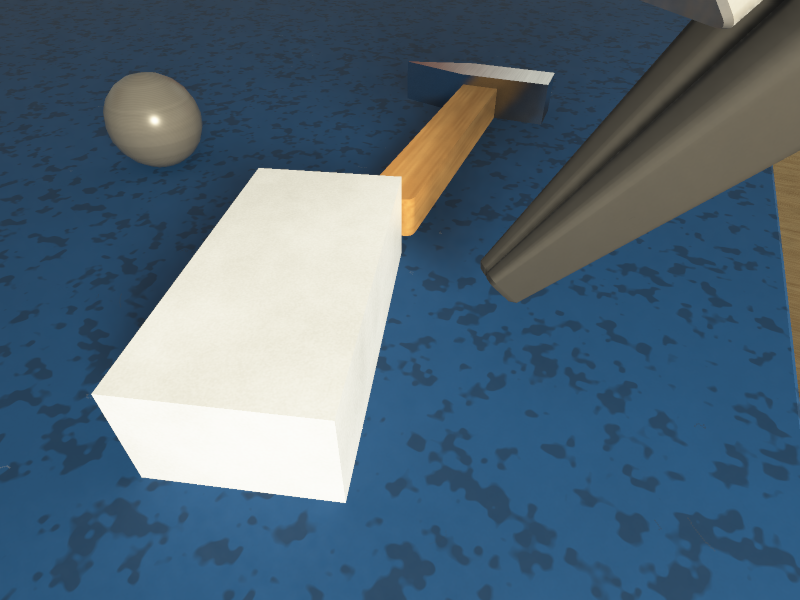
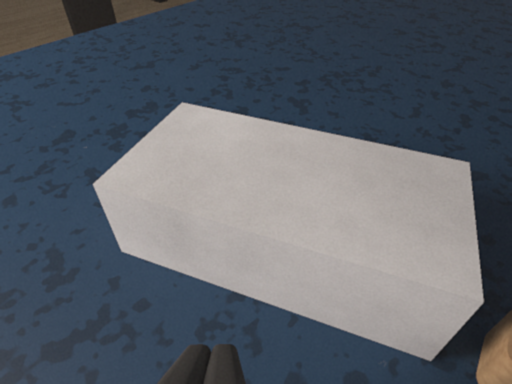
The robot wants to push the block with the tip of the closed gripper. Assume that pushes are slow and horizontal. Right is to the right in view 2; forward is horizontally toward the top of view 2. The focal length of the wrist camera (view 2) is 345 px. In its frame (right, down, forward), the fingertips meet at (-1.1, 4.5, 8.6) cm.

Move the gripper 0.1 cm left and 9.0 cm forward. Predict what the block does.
It slides, and turns clockwise by about 35° (seen from above).

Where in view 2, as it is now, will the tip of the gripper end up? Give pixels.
(229, 154)

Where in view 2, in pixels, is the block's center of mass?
(285, 209)

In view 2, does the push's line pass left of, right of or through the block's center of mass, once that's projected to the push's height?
Left of it

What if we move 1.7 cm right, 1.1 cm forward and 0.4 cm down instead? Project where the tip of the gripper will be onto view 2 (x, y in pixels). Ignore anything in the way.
(278, 338)

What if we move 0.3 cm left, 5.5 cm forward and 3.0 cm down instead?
(222, 260)
